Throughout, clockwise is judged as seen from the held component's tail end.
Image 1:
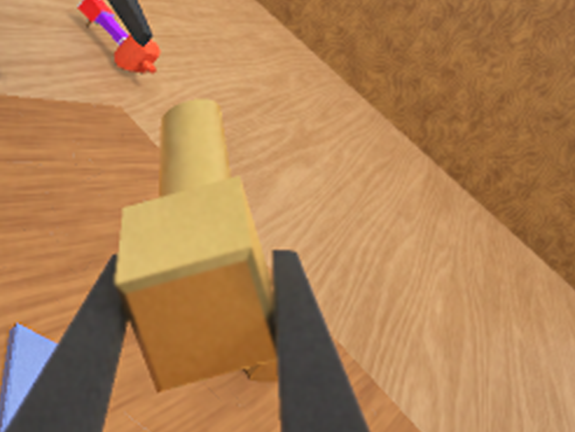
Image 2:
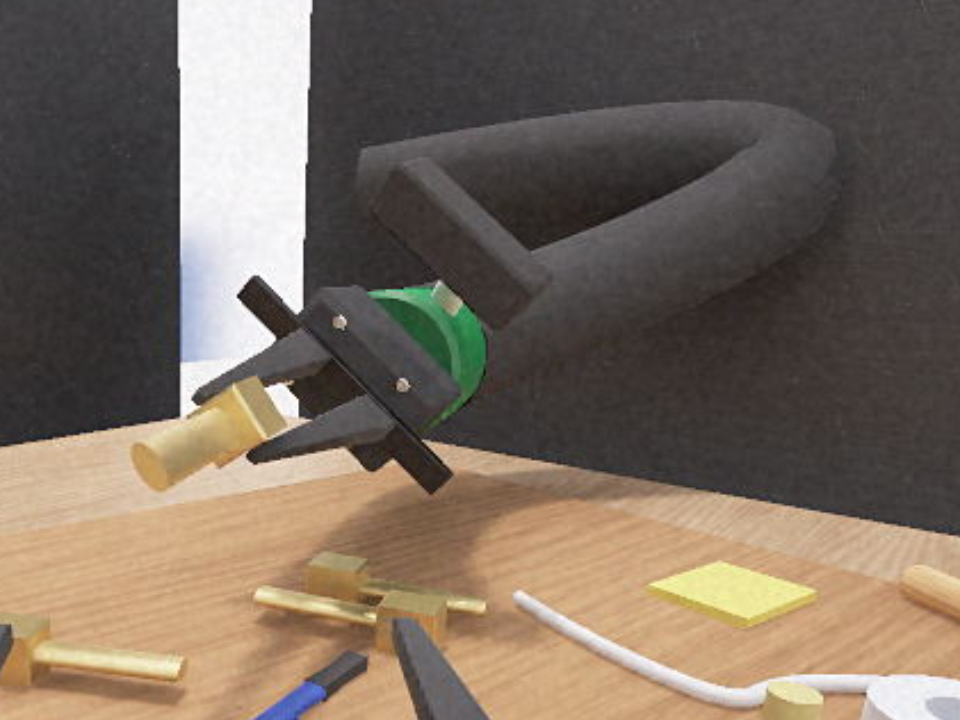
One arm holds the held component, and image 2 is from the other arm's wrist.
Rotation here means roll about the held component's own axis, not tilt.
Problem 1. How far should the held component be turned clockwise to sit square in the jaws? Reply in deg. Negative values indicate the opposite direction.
14
